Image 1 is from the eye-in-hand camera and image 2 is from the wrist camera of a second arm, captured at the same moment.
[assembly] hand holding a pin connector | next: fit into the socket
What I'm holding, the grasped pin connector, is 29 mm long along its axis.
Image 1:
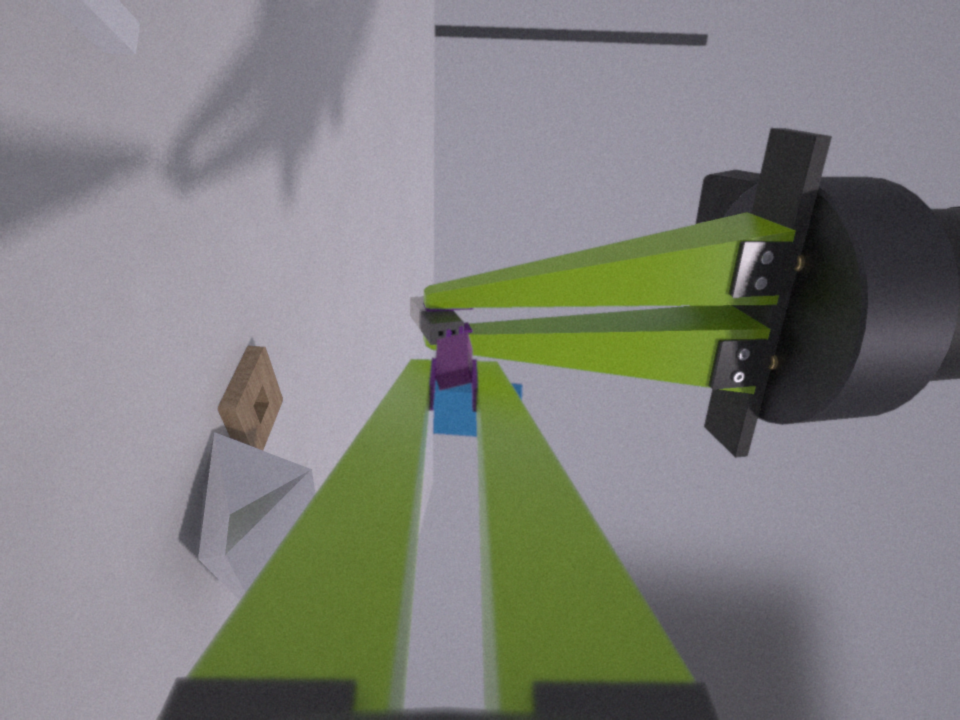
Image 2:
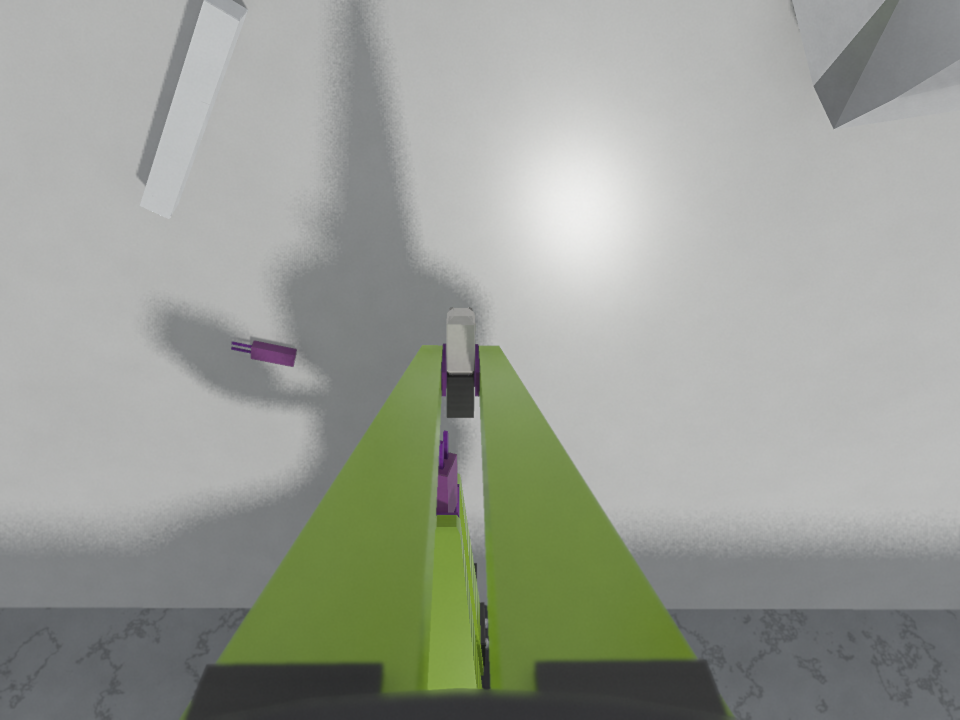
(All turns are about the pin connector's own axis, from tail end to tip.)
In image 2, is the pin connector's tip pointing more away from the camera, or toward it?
toward
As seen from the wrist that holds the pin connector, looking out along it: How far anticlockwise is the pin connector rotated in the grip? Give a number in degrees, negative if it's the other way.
+17
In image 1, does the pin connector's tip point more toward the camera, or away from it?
away
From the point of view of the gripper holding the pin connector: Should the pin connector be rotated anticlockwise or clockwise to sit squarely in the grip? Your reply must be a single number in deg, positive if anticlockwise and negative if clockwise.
-17
